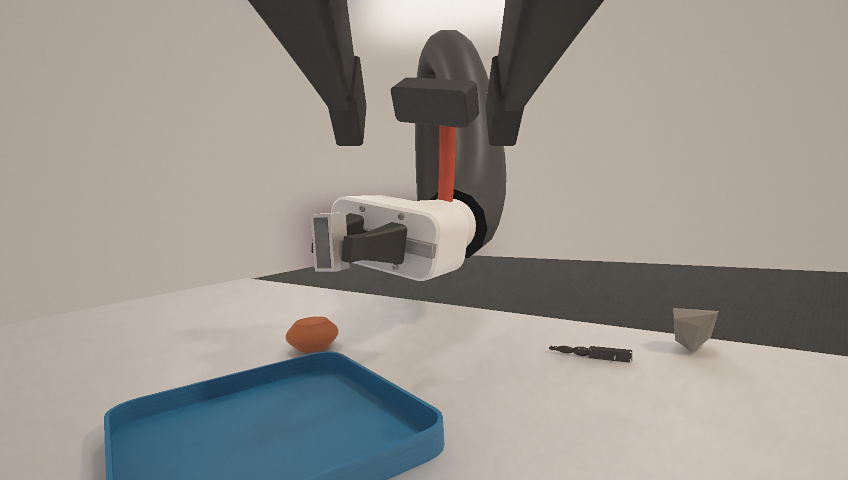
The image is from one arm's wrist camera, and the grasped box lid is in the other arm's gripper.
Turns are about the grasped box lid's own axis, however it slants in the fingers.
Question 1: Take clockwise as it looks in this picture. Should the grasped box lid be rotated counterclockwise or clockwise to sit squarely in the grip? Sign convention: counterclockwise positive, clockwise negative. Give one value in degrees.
-12

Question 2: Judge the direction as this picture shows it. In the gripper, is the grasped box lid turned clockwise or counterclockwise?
counterclockwise
